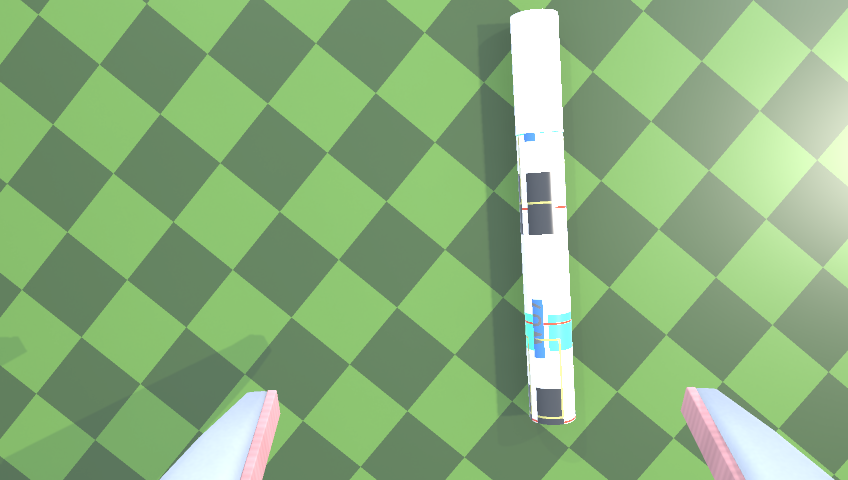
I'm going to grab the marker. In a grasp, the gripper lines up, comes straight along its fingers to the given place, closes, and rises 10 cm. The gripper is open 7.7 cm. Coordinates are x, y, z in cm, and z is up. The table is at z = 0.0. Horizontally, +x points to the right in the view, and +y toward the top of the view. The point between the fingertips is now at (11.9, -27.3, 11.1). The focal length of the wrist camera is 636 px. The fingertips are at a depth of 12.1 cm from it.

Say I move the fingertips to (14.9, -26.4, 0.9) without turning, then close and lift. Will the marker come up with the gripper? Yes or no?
Yes

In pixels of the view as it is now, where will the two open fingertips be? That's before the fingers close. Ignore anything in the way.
(433, 281) and (653, 279)

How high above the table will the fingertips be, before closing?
0.9 cm
